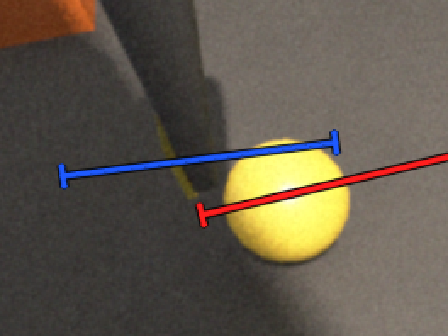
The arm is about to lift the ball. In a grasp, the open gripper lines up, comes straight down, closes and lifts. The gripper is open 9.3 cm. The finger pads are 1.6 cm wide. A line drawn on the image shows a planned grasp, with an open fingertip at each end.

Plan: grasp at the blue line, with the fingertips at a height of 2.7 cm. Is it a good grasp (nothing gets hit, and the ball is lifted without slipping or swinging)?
No
